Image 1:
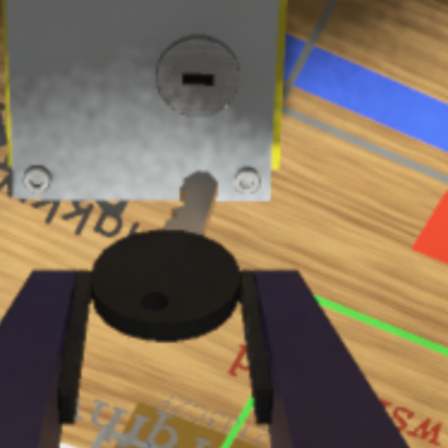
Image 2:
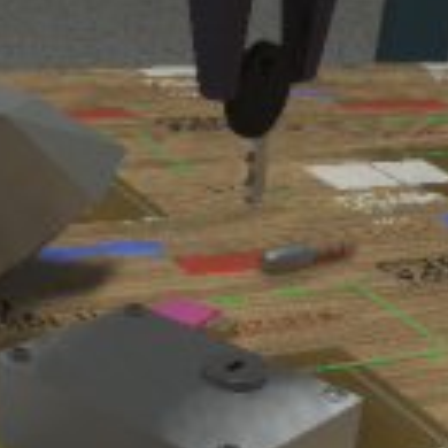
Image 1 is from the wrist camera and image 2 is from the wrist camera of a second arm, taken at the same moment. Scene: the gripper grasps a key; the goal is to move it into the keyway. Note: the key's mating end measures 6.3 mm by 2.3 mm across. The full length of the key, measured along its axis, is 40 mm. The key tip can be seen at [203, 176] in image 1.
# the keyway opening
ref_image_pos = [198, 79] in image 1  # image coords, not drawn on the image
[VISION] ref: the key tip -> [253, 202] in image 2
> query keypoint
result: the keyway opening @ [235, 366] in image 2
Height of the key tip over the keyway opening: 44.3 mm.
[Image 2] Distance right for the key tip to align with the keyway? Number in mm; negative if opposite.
+0.6

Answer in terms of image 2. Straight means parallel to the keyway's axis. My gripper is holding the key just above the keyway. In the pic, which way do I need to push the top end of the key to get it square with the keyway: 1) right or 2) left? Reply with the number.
1

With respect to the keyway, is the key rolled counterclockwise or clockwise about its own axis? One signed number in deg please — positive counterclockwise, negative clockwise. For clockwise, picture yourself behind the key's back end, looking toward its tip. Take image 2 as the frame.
+0.5

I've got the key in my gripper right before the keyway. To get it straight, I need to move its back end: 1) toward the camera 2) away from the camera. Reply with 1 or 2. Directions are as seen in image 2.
2
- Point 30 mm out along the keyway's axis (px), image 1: [202, 142]
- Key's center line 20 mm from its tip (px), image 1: [178, 245]
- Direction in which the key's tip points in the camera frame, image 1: [0.22, -0.37, 0.90]
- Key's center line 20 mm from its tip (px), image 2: [257, 127]
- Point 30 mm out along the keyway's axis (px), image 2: [248, 258]
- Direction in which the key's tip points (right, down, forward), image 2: [-0.02, 0.71, 0.70]
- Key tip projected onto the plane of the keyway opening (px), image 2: [232, 366]
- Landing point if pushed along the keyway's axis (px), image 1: [196, 77]

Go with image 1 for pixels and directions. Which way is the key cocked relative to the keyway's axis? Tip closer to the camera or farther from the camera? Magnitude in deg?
3.3 deg closer
